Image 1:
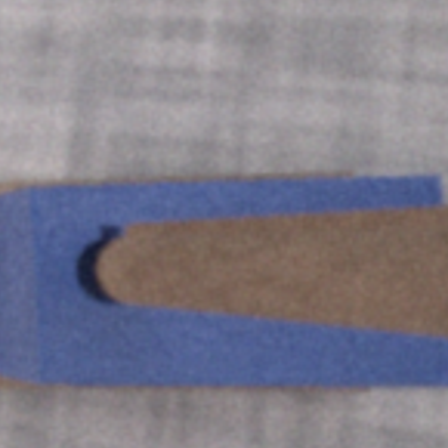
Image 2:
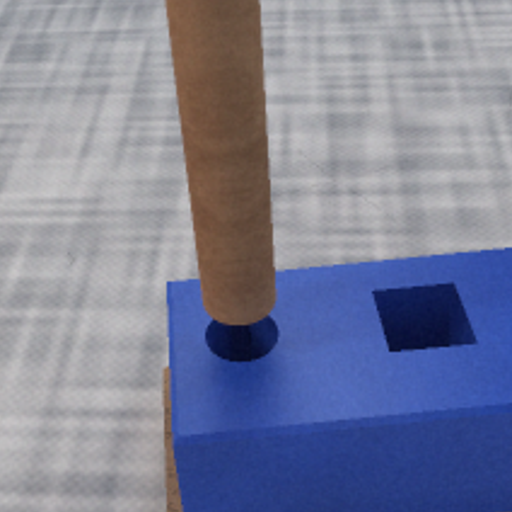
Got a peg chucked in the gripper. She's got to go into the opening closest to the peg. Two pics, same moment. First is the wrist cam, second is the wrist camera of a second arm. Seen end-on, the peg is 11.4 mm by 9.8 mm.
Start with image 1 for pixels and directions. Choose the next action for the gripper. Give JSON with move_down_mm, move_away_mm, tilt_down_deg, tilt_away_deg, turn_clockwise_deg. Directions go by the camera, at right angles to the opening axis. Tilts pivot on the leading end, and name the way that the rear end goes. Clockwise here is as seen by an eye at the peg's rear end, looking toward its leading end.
{"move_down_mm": 0.0, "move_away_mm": 0.0, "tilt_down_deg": -2, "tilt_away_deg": 1, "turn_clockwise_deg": -1}
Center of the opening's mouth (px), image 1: x=113, y=270
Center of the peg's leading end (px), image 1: x=136, y=269
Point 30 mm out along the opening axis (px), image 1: x=237, y=267
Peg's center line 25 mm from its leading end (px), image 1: x=243, y=273
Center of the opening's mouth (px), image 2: x=241, y=334
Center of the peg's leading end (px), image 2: x=239, y=299
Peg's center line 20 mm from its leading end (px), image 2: x=228, y=182
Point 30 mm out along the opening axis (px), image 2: x=227, y=155
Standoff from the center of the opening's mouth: 6.5 mm
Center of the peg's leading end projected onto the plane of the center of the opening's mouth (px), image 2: x=242, y=334
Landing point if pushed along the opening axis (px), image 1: x=113, y=270
